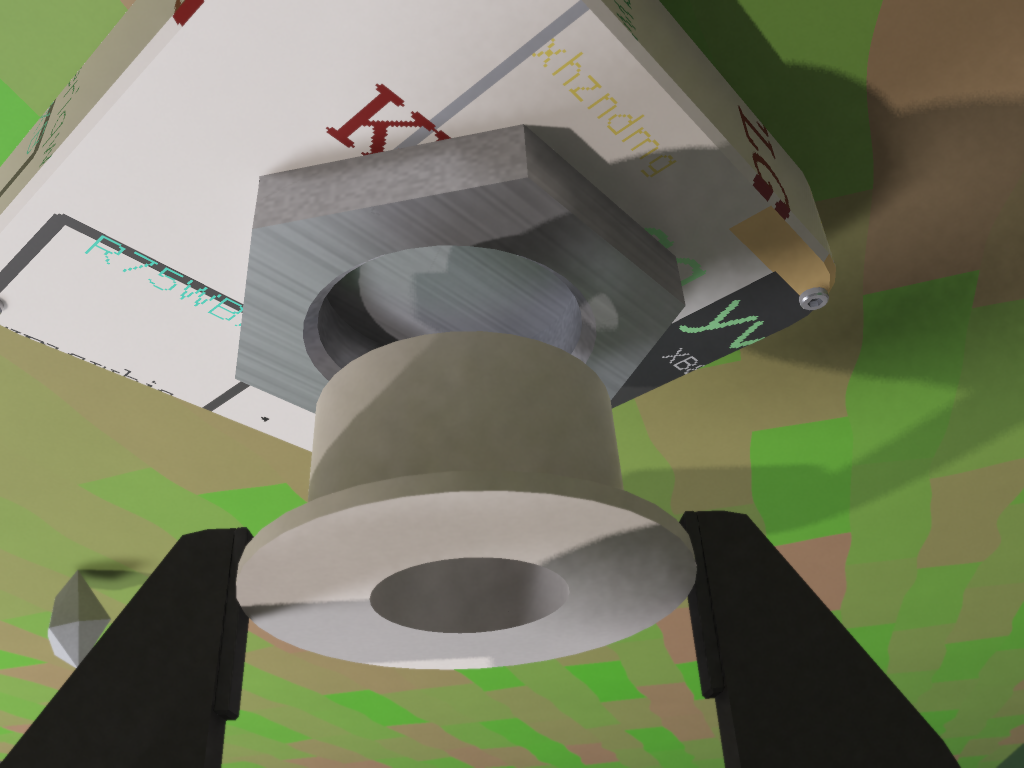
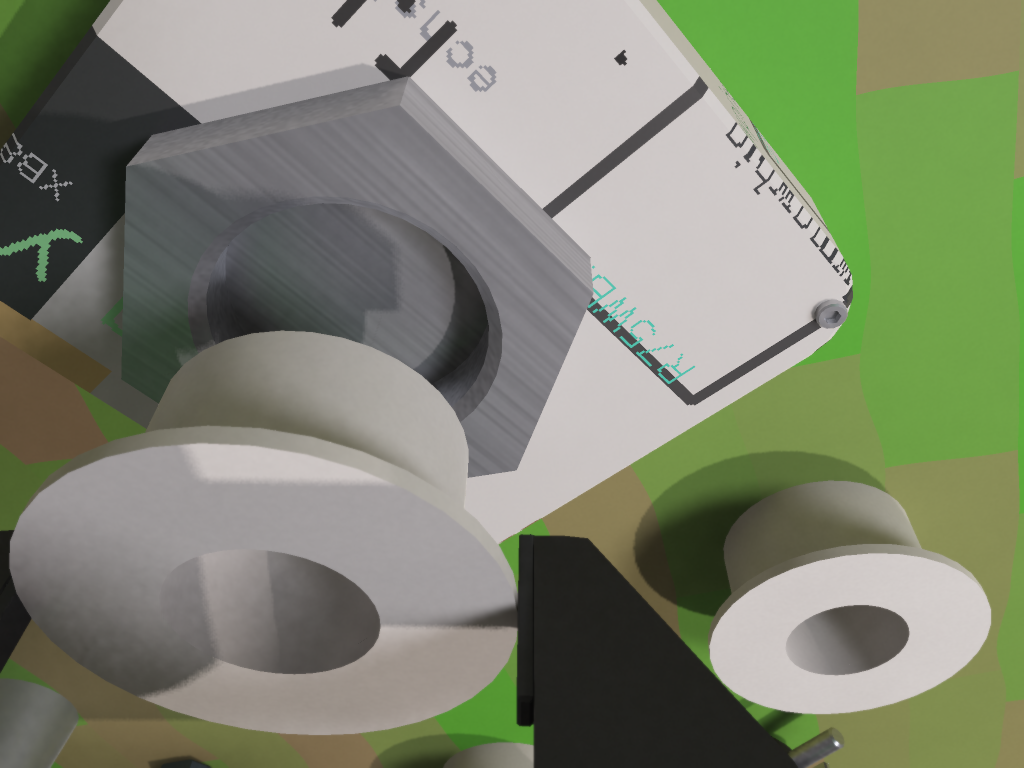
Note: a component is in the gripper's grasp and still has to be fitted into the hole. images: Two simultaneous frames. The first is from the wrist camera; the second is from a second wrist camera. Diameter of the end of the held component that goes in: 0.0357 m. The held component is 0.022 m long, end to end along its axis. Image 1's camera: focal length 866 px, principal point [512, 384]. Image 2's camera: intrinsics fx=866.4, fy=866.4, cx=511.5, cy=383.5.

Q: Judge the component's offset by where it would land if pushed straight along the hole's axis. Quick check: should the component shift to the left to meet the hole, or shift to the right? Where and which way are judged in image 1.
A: It should shift to the left.
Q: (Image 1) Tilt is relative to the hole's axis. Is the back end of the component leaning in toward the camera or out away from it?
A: toward
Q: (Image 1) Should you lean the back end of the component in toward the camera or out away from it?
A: away
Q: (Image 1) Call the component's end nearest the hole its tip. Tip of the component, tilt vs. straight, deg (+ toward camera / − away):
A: -2°
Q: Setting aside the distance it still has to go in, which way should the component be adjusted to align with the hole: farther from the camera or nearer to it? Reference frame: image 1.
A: Farther
